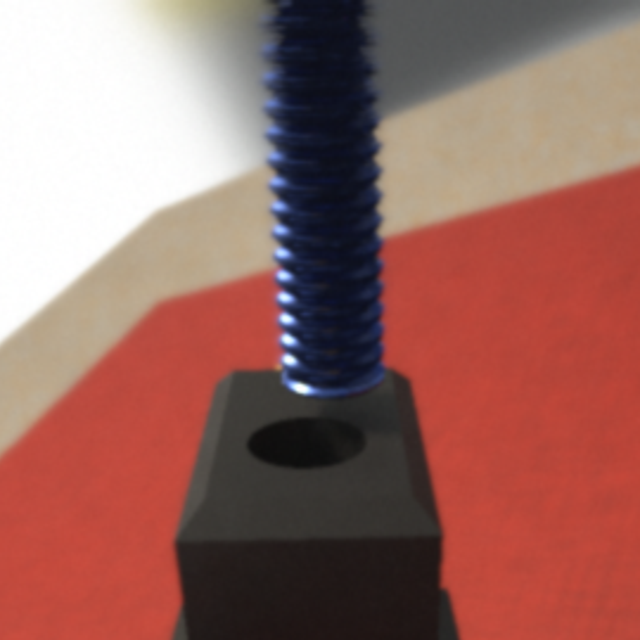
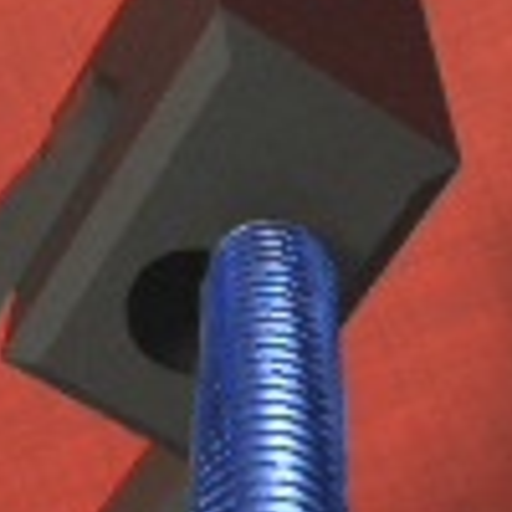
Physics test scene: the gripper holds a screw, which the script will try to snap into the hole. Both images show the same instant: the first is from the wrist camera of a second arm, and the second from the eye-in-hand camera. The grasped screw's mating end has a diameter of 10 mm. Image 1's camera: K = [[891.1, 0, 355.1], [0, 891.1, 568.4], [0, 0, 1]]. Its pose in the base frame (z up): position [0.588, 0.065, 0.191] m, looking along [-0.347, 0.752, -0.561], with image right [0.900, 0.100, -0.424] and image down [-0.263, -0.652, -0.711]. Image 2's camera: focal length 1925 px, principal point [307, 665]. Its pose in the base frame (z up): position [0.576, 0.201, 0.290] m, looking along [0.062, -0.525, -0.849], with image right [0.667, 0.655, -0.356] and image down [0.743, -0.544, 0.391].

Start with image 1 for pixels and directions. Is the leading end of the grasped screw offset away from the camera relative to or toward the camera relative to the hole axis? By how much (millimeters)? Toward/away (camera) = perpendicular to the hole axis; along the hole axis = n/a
away, 6.8 mm
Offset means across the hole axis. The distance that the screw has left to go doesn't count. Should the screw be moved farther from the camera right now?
No
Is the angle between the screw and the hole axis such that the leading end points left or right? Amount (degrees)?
right, 1 degree
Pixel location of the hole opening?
[307, 441]
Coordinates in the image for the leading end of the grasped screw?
[333, 380]
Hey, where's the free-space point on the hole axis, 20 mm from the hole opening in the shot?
[297, 205]
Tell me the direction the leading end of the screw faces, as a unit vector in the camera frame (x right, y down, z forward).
[0.02, 0.83, 0.56]
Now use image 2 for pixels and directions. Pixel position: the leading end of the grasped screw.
[270, 277]
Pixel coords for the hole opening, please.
[194, 313]
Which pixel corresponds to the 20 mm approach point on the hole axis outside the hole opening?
[189, 440]
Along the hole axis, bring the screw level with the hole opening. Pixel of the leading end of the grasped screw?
[270, 260]
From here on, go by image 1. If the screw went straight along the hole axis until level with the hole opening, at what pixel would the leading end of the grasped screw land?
[334, 410]
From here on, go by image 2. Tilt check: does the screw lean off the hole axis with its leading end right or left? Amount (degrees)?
right, 1 degree
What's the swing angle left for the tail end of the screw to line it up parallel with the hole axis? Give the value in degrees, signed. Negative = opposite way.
-1
